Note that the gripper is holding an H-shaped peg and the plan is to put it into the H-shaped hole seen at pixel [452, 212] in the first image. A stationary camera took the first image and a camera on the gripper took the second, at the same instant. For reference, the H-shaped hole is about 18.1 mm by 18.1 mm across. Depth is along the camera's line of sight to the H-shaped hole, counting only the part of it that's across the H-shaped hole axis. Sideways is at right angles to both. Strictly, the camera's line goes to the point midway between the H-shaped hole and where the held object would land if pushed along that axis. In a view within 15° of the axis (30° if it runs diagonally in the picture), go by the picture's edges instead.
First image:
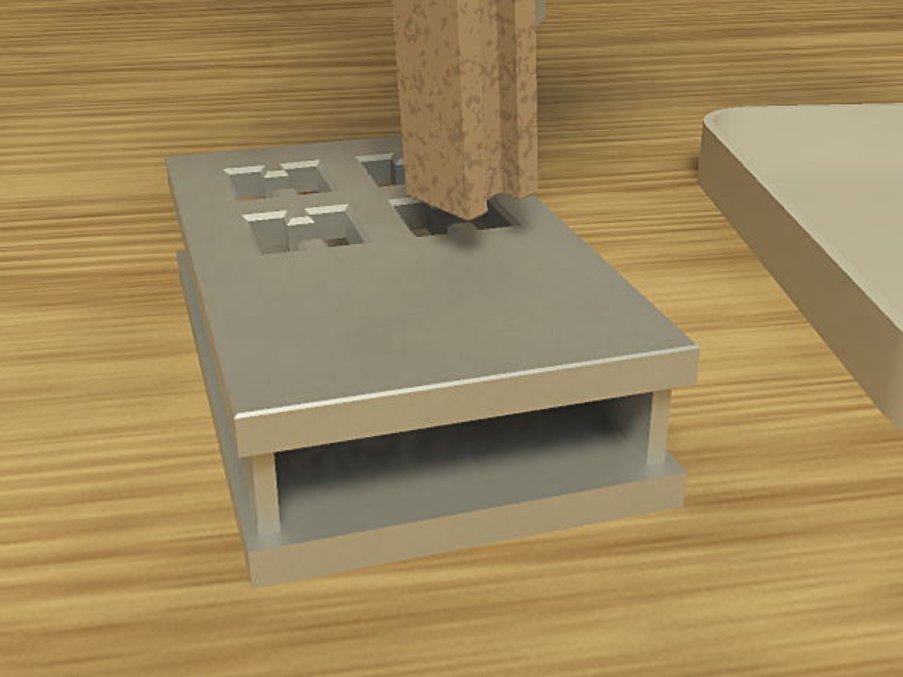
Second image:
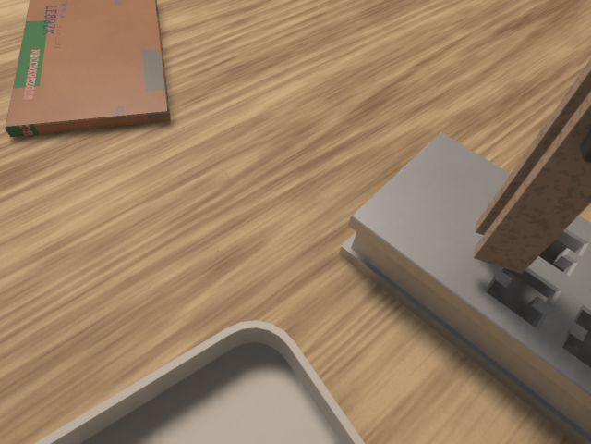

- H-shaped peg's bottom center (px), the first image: (472, 196)
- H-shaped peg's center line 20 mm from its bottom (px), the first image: (466, 81)
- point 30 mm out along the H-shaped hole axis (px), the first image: (452, 49)
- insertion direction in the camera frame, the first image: [0.00, 0.89, 0.45]
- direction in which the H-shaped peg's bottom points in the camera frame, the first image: [0.05, 0.87, 0.50]
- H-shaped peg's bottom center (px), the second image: (496, 248)
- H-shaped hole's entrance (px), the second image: (523, 290)
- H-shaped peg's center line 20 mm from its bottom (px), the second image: (527, 211)
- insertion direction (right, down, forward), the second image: [-0.08, 0.57, 0.82]
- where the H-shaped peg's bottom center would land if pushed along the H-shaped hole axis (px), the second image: (485, 261)
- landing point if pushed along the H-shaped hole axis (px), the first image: (471, 242)
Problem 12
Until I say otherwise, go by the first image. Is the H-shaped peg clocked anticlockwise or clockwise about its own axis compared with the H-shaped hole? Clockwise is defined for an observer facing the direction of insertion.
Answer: anticlockwise
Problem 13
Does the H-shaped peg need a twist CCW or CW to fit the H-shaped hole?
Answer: It needs a 23.3° twist CW.
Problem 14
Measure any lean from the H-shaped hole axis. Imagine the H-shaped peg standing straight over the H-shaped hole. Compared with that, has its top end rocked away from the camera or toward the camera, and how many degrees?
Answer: Toward the camera, 2.9 degrees.
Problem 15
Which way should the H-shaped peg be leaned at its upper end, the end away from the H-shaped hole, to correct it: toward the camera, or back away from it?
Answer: Back away from it
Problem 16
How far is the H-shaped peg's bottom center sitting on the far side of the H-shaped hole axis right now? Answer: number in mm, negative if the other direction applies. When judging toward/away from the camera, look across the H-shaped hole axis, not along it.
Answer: -15
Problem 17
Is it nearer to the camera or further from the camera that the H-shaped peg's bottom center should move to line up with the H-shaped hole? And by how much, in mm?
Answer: 15 mm further
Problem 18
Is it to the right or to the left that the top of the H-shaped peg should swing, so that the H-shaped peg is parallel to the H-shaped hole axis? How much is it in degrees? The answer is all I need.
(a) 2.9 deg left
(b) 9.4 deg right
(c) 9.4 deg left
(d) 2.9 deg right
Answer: d
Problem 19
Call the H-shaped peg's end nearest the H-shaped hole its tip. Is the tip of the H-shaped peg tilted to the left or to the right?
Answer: The tip is tilted to the right.
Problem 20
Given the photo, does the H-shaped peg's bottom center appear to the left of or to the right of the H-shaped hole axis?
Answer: right
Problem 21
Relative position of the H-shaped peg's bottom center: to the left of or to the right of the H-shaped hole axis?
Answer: right
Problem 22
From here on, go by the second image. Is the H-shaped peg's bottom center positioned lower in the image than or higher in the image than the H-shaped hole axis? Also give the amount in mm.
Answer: 15 mm higher
